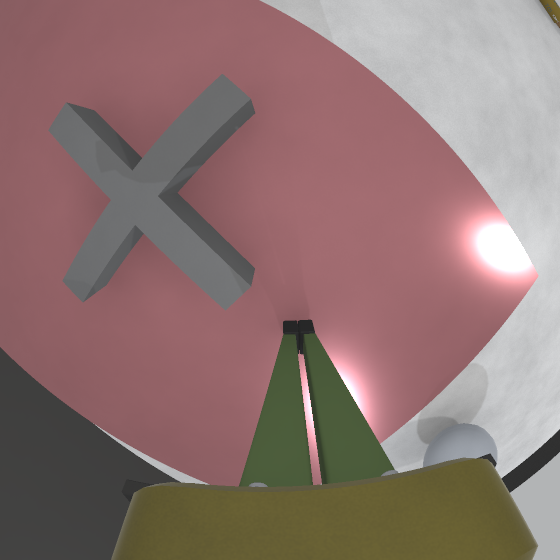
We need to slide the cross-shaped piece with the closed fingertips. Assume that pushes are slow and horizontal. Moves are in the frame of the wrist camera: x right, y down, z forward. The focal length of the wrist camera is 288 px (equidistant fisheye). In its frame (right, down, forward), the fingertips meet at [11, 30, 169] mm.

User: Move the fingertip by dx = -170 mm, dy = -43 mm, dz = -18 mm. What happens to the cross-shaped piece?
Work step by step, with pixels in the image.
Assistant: The push goes from [297, 330] to [46, 261].
In the image, it goes mostly left.
The center of mass is at [145, 195]. Projected to the push's height, it's at [153, 194].
The push's line passes below the center of mass.
Pushing left, below the center of mass, turns it clockwise.
Answer: It slides, and turns clockwise by about 20° (seen from above).
